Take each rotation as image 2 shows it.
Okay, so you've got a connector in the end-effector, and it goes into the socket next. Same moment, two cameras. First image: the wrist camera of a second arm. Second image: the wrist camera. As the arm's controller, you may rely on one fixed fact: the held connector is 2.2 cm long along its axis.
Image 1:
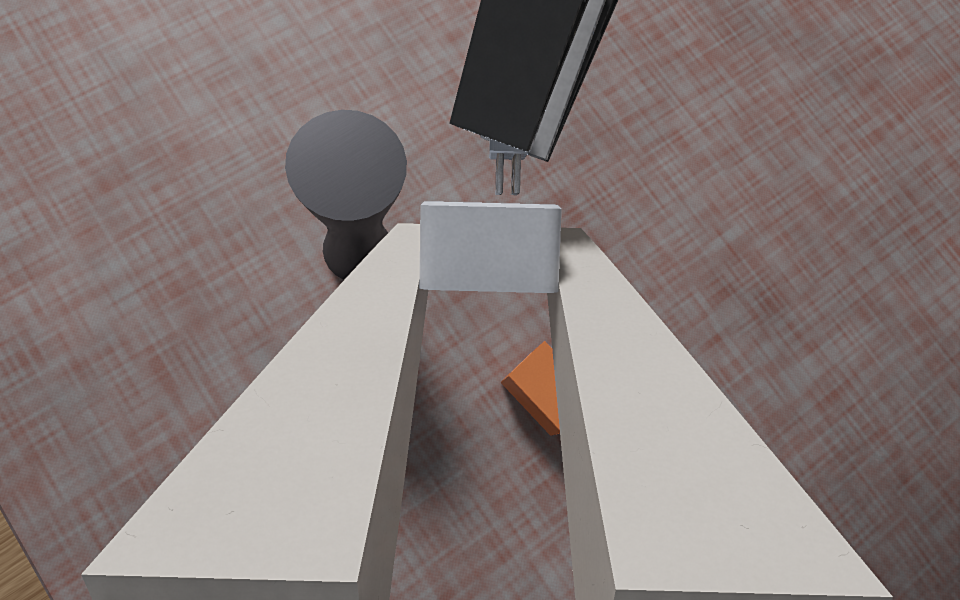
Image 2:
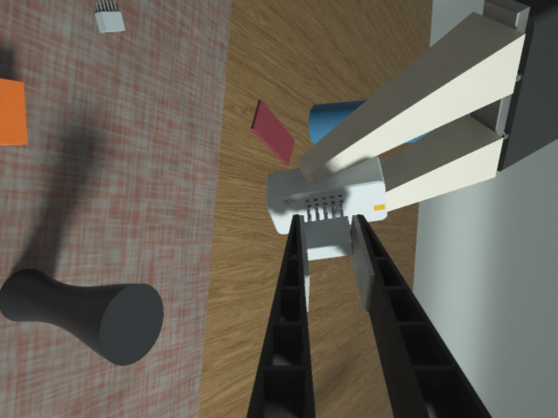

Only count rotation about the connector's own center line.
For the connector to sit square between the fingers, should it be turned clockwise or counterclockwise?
Clockwise
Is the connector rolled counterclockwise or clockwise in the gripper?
Counterclockwise
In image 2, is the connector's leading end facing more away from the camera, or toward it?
Away
